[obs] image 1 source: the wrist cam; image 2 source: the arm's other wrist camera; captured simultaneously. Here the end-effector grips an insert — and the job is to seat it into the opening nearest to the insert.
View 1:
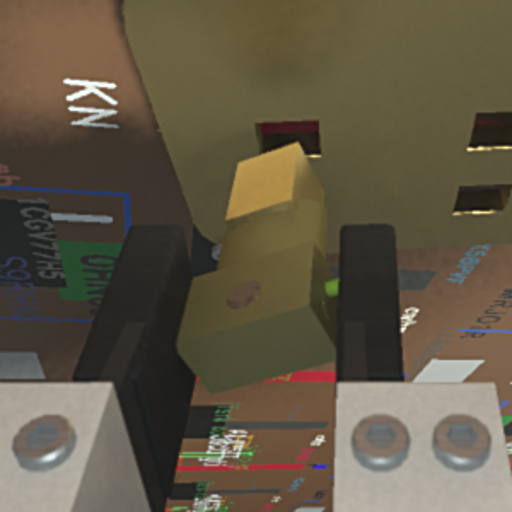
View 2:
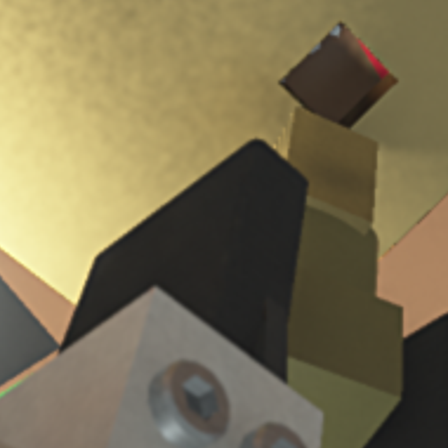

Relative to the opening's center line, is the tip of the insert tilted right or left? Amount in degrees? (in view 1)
5° right
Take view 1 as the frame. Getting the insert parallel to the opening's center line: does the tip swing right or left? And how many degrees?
5° left
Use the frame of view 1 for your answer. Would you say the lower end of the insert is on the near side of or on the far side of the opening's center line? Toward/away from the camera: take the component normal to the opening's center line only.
near side
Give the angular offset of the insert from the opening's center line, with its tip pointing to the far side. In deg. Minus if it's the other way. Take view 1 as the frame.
22
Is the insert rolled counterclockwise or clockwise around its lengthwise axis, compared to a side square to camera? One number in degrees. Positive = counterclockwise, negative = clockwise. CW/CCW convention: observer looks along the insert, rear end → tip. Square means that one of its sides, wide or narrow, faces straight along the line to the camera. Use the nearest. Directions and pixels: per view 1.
32
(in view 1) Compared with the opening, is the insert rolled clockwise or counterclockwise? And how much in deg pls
22° counterclockwise
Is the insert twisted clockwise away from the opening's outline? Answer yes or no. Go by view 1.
No
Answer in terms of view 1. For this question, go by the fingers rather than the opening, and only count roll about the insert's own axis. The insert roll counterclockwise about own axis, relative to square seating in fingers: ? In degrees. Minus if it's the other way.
22
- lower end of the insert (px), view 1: (282, 176)
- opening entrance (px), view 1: (289, 140)
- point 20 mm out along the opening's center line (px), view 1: (290, 223)
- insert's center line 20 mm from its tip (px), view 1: (272, 243)
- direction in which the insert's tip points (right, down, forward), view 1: [0.00, -0.60, 0.80]
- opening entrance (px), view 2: (340, 82)
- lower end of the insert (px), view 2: (318, 154)
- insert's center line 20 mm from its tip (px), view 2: (305, 248)
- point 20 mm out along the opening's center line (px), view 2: (367, 116)
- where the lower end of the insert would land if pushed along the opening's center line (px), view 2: (303, 126)
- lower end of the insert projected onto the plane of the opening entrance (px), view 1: (281, 115)
